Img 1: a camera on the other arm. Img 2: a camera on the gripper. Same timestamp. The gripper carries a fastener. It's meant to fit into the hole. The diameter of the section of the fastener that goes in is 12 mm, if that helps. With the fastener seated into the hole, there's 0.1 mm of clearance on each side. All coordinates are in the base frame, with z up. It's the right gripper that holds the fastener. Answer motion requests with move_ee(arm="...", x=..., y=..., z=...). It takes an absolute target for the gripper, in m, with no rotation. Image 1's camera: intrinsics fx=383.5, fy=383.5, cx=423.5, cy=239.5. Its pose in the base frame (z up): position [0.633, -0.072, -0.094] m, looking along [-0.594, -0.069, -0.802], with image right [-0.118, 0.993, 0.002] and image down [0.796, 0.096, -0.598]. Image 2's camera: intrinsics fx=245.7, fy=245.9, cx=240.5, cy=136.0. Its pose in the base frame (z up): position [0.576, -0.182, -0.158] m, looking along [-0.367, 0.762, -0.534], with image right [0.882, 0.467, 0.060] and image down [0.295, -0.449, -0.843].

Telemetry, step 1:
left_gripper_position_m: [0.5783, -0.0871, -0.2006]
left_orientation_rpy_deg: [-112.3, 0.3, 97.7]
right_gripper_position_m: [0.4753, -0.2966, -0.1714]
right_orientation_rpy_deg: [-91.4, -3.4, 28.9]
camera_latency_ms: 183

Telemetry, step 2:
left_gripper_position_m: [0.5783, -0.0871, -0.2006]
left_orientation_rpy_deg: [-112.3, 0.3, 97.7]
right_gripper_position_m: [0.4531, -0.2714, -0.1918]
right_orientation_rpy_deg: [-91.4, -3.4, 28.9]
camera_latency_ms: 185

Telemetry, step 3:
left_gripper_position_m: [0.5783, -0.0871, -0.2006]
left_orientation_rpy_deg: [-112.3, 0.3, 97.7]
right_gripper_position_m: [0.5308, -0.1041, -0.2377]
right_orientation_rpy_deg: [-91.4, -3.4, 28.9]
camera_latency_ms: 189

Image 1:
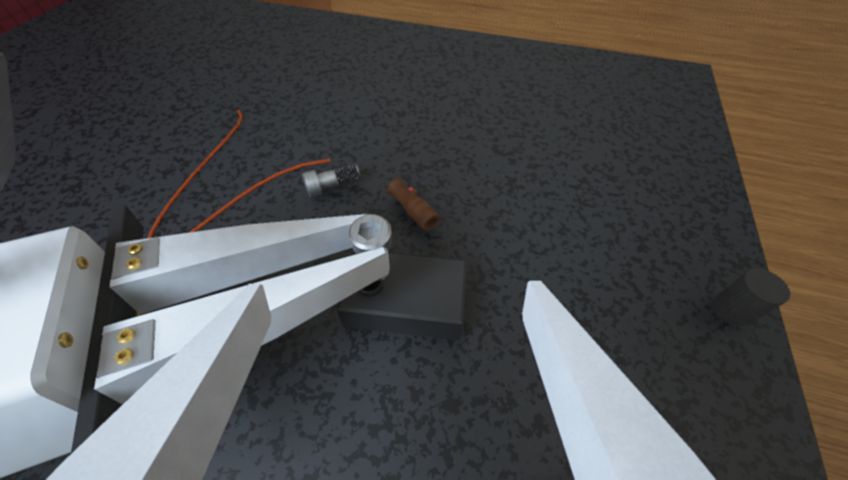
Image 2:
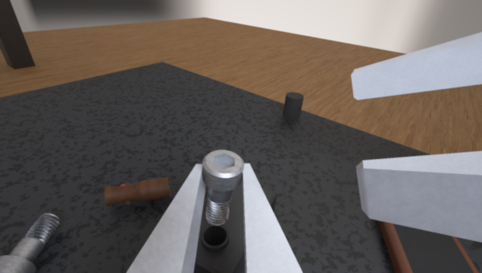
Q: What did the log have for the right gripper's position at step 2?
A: [0.4531, -0.2714, -0.1918]
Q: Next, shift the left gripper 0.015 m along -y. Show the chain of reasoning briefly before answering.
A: Now at [0.5783, -0.0871, -0.2006]
Move by [0.0000, -0.0150, 0.0000]
x: 0.5783 + 0.0000 = 0.5783
y: -0.0871 - 0.0150 = -0.1021
z: -0.2006 + 0.0000 = -0.2006
Answer: move_ee(arm="left", x=0.5783, y=-0.1021, z=-0.2006)
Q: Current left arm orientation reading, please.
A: [-112.3, 0.3, 97.7]
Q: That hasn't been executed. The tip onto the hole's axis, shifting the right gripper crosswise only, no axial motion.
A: move_ee(arm="right", x=0.5331, y=-0.1092, z=-0.2377)
